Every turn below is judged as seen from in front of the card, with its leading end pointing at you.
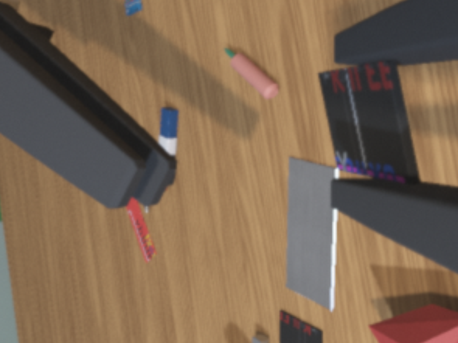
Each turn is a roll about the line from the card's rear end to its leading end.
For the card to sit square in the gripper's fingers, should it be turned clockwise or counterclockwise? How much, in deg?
13° counterclockwise

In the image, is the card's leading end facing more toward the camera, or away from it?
away
